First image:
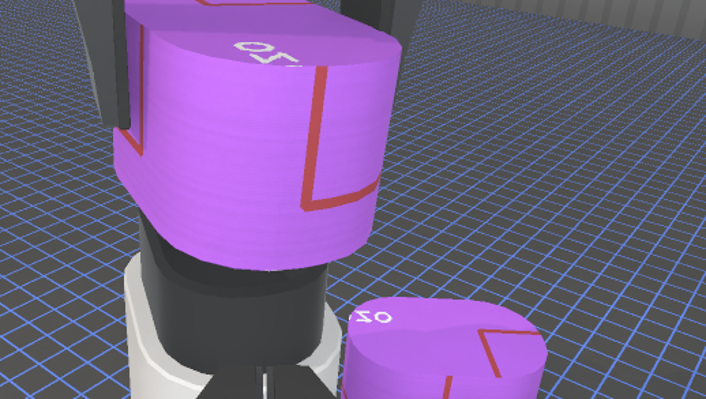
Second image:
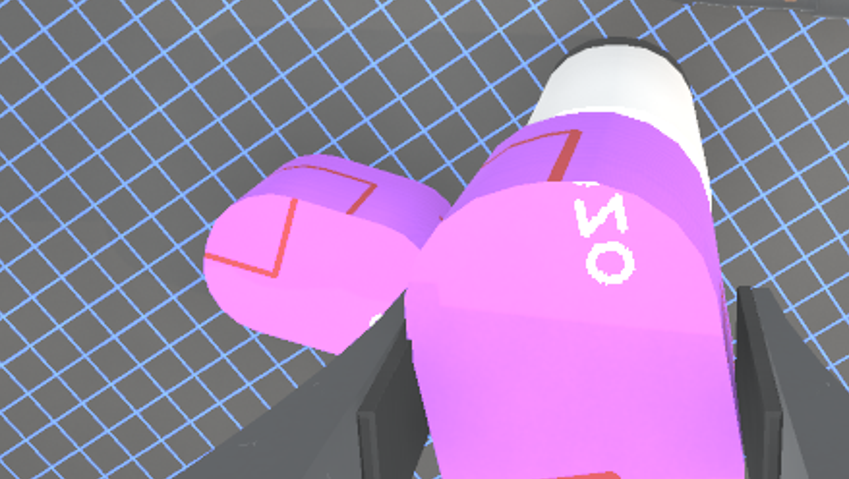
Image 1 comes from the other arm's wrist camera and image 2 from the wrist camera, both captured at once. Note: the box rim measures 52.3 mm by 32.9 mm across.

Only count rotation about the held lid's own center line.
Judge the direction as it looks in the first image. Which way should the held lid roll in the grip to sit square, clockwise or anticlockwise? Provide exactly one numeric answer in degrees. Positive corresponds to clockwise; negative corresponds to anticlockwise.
10

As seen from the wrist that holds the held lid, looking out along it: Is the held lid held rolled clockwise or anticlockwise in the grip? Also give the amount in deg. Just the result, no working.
10° anticlockwise

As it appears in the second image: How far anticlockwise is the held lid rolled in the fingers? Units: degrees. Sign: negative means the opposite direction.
10

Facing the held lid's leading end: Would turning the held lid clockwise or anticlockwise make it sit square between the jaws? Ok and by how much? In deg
10° anticlockwise
